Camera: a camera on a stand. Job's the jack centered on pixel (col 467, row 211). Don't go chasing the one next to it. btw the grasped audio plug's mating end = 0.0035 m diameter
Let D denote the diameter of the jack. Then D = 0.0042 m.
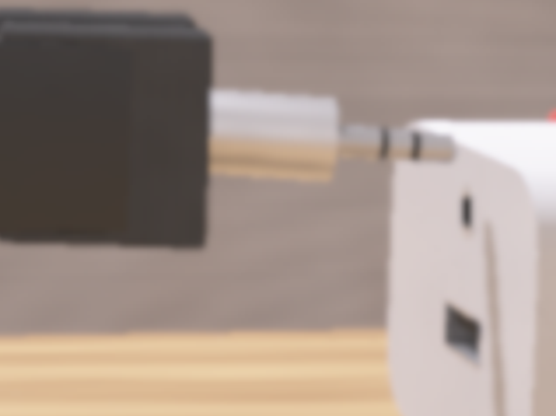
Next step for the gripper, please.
Tilt the grasped audio plug's tail end 3.5° toward the bottom of the picture and 6.8° nearer to the camera, pivoting on its tip. Shift the grasped audio plug 0.7 cm toward the bottom of the picture and 0.5 cm further from the camera. Then slide it straight in.

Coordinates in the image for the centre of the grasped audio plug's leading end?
(455, 148)

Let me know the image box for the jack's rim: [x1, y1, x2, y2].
[461, 193, 473, 229]

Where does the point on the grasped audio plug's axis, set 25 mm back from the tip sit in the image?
(233, 132)

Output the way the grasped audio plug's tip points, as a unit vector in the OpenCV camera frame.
[1.00, 0.07, -0.03]

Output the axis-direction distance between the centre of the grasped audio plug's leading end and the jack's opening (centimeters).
0.3 cm

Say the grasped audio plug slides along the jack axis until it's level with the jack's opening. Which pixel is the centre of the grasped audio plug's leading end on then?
(482, 149)

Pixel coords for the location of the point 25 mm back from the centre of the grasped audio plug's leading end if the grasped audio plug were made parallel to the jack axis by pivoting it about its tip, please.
(237, 146)
